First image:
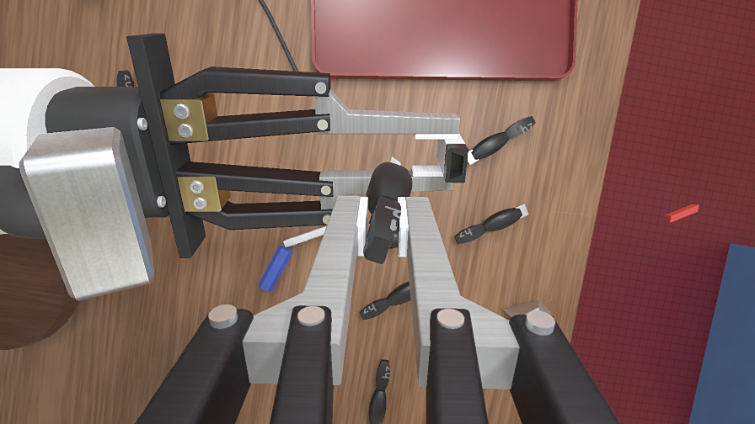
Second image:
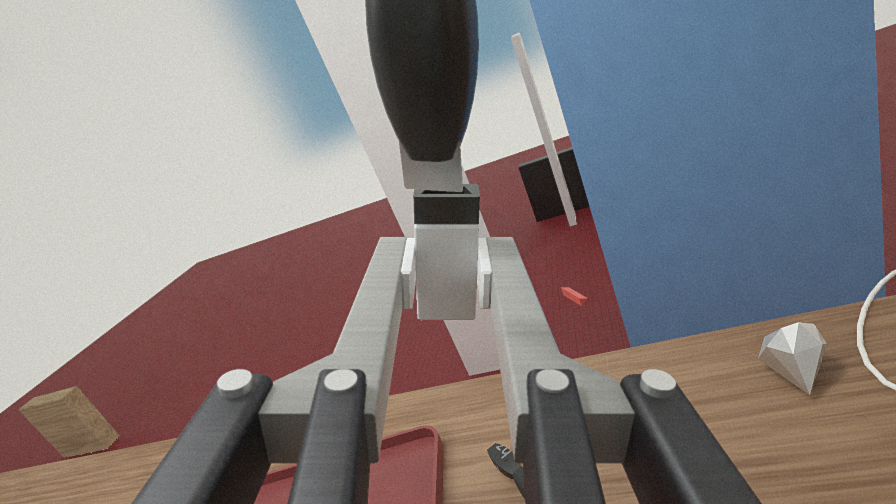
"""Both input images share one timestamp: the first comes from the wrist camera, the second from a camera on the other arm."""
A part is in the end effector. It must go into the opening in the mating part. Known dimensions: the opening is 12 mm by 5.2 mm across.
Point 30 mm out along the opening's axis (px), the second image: x=446, y=52
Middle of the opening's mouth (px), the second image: x=446, y=190
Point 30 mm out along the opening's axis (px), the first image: x=469, y=193
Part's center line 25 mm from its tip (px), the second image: x=423, y=30

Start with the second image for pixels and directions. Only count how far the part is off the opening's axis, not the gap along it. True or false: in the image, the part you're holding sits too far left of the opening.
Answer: True

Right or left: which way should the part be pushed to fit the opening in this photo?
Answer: It should be pushed to the right.
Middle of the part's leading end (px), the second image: x=436, y=185
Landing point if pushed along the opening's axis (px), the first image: x=392, y=161
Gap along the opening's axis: 11 mm

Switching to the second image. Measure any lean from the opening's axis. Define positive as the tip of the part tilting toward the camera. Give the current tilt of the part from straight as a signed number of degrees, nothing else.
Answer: -3.8

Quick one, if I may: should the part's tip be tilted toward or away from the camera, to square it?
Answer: Toward

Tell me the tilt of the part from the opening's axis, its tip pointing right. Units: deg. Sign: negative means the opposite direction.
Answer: 4.0

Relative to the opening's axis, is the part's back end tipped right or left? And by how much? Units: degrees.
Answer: Left, 4.0°
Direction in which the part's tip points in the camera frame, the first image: [0.09, -0.39, 0.92]

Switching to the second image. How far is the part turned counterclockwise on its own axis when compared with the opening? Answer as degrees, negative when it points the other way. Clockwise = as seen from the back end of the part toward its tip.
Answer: -16.4

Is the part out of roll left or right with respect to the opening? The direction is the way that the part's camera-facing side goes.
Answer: Left
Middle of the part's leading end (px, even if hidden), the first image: x=392, y=170

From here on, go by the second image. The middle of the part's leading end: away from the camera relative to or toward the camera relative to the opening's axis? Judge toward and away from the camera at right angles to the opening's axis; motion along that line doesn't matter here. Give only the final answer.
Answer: Toward

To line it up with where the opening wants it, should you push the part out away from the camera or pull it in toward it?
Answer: Push out
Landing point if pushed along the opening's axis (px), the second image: x=437, y=242
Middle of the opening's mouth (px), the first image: x=456, y=165
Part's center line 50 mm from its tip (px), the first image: x=384, y=218
